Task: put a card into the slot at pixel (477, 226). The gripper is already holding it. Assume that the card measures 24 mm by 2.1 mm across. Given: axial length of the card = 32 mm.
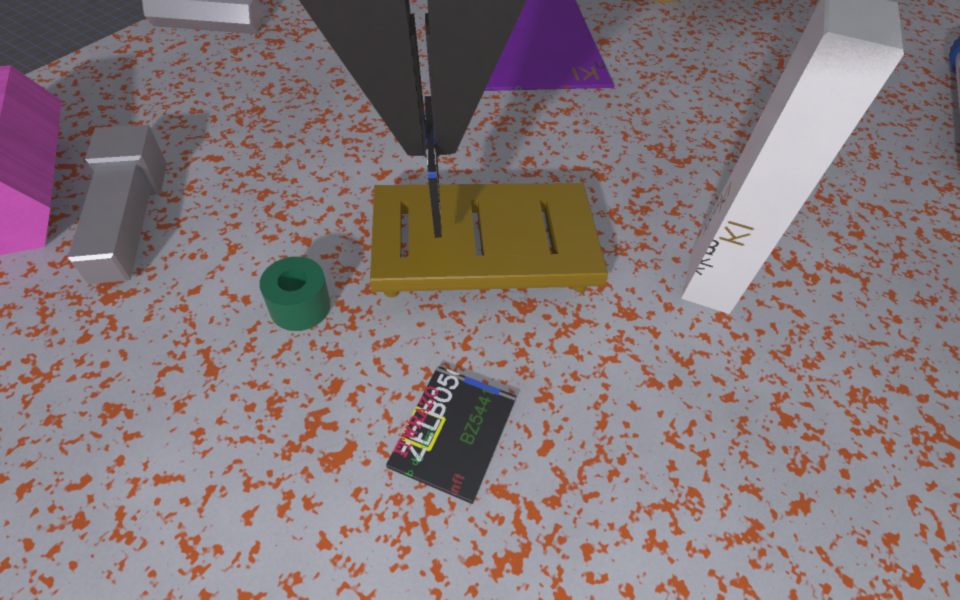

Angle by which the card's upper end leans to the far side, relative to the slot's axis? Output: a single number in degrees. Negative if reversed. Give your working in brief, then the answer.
If it were straight, the card would be seen about 46° from end-on
It's seen about 33° from end-on
Its upper end leans 46 - 33 = 13° to the near side, so its lower end points to the far side
So: -13

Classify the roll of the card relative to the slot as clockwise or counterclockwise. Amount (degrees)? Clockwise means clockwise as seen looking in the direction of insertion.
0 degrees

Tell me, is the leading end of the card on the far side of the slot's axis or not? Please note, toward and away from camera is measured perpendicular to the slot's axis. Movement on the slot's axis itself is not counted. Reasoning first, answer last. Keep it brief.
Lower end at (436, 202), slot at (477, 226)
Gap along the axis ≈ 11.0 mm
Pushed straight in, it lands at (436, 228)
Its miss has a component of 3.5 px to the near side
Scale that way ≈ 2.29 px/mm
Offset = 3.5 / 2.29 = 1.5 mm
So: No

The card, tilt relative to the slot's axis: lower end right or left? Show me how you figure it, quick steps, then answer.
Lower end at (436, 202)
30 mm back along its center line: (430, 138)
If it were straight, that would be at (436, 117)
The difference has a component of 4.5 px left
At about 3.92 px/mm, that's 4.5 / 3.92 = 1.1 mm
Its upper end leans asin(1.1 / 30) = 2° that way, so its lower end points right
So: Right
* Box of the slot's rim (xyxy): [470, 199, 484, 255]
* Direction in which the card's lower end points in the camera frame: [-0.02, 0.39, 0.92]
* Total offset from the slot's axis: 12.8 mm
